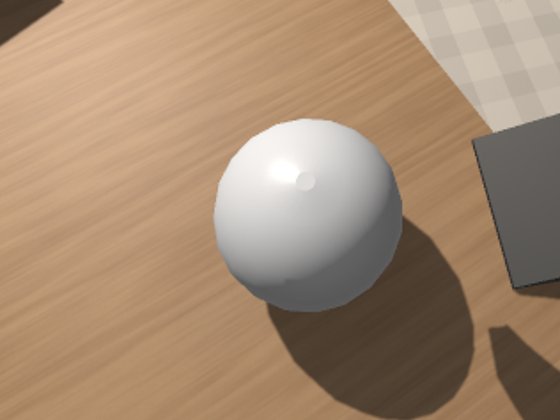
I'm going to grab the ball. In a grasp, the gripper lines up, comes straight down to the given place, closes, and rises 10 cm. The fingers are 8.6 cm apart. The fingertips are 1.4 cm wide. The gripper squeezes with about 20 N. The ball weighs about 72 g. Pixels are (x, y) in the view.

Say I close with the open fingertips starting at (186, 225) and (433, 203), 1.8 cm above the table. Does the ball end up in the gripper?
Yes.
